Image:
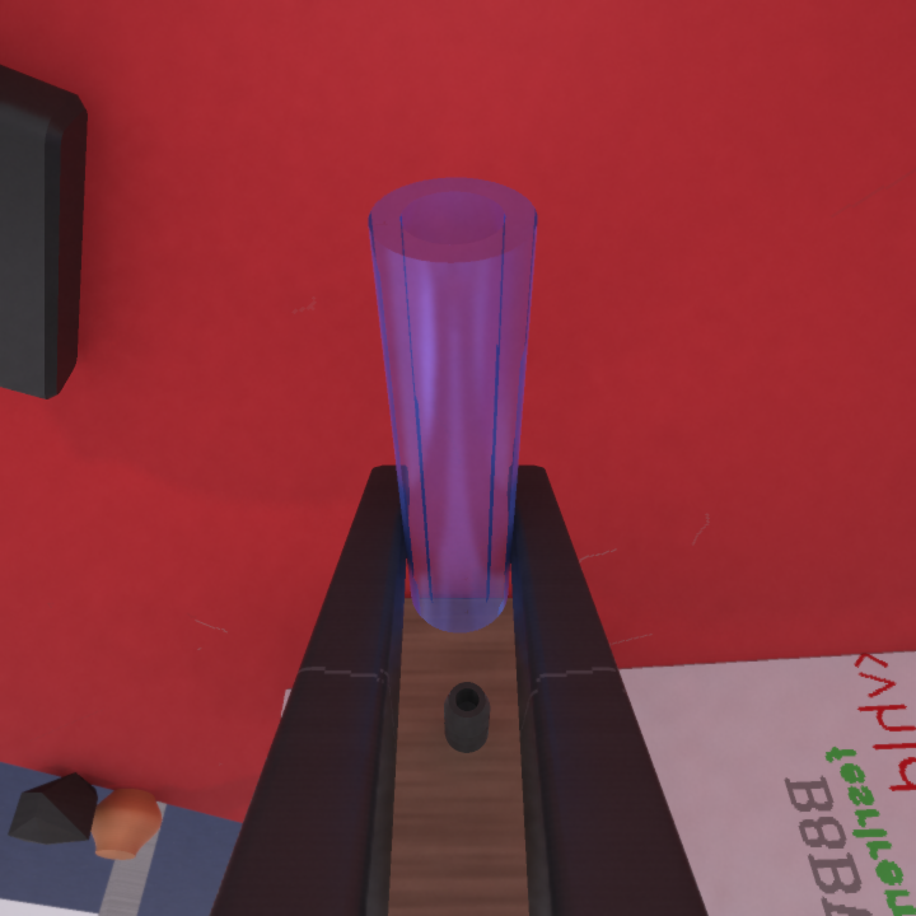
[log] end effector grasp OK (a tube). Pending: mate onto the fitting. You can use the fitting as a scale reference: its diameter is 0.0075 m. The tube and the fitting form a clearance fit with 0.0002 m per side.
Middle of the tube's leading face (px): (459, 590)
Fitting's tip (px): (467, 699)
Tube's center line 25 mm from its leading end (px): (457, 461)
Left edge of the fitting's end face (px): (448, 699)
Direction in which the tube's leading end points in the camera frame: [0.01, 0.67, 0.74]
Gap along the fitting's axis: 28 mm
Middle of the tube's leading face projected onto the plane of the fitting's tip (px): (459, 684)

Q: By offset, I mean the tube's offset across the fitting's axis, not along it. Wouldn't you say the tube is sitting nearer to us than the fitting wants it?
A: No

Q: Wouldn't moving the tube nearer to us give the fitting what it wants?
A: Yes

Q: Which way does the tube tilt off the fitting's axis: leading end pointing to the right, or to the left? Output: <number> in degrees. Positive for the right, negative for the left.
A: 0.6

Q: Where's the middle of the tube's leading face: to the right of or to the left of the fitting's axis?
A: Left

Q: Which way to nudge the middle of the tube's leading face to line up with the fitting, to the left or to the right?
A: Right
